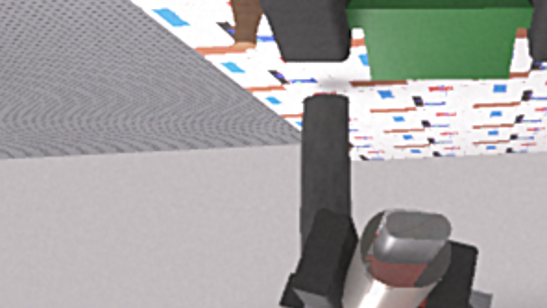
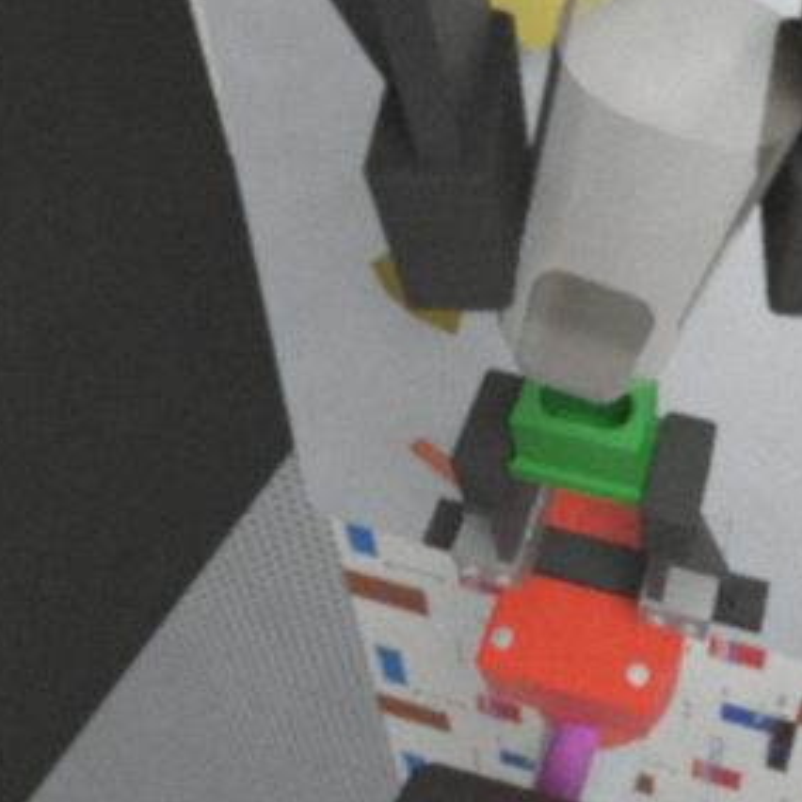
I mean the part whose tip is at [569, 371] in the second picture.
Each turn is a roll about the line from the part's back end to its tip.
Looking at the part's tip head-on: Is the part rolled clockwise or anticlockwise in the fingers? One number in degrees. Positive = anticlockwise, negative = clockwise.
15
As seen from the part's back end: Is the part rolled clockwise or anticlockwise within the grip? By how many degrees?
clockwise, 15°
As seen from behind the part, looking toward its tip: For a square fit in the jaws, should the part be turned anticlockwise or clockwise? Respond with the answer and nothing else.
anticlockwise
